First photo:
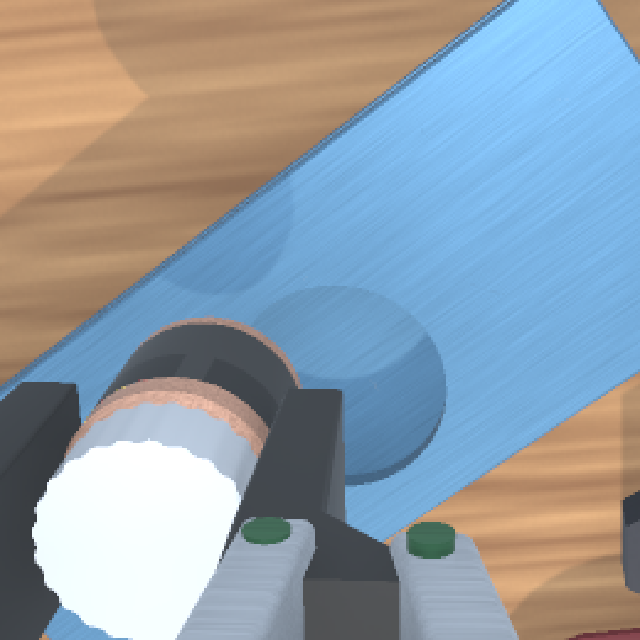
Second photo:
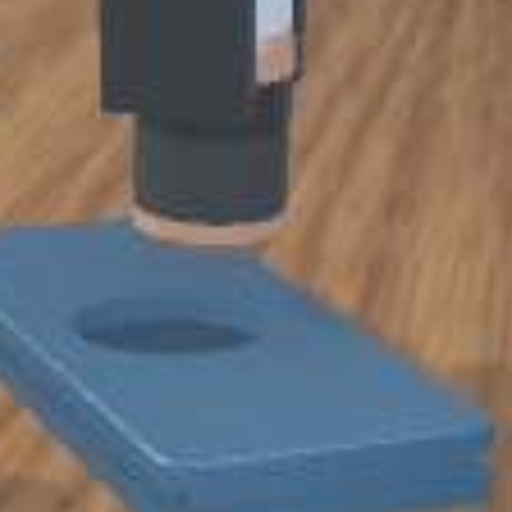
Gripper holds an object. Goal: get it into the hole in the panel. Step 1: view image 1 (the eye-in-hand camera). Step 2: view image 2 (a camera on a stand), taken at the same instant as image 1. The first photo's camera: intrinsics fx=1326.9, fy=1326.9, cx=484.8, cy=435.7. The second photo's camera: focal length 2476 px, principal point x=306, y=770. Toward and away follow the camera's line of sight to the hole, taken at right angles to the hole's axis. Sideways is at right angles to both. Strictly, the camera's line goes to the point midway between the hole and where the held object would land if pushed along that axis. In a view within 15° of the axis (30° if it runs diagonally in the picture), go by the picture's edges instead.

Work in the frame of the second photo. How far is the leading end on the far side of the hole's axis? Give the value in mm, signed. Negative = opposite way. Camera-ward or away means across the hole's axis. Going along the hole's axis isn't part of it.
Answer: 15
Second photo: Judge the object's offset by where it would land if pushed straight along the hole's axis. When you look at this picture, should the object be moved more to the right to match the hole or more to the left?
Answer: left
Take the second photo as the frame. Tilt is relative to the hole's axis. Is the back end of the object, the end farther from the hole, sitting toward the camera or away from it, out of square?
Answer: Toward the camera
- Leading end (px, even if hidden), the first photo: x=214, y=400
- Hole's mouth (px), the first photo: x=339, y=388
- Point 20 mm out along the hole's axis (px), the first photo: x=322, y=440
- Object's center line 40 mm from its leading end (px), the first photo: x=159, y=517
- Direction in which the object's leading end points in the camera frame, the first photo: [-0.03, -0.36, 0.93]
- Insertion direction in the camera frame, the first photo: [0.01, -0.39, 0.92]
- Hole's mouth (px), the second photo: x=168, y=324
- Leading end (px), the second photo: x=208, y=231
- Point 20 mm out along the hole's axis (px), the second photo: x=168, y=205
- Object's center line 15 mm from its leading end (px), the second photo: x=211, y=144
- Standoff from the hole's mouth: 12 mm
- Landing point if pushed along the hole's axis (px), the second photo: x=207, y=298
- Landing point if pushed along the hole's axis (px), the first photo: x=230, y=372
